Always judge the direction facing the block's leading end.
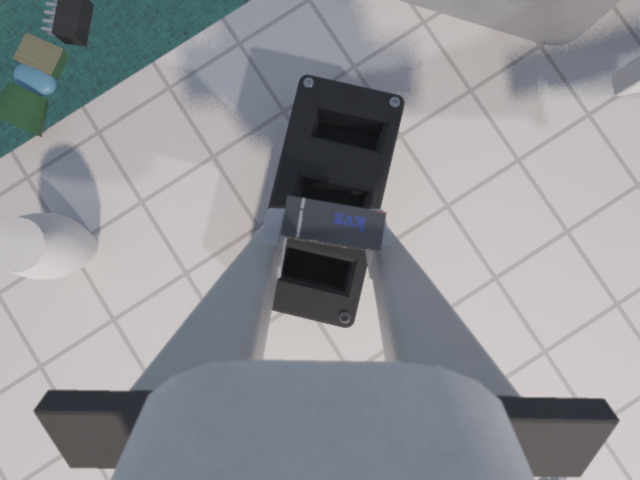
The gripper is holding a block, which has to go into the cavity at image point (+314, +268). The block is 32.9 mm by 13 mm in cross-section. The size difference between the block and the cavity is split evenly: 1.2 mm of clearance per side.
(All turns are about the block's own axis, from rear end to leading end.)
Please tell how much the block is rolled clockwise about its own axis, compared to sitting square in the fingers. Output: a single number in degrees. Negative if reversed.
-9
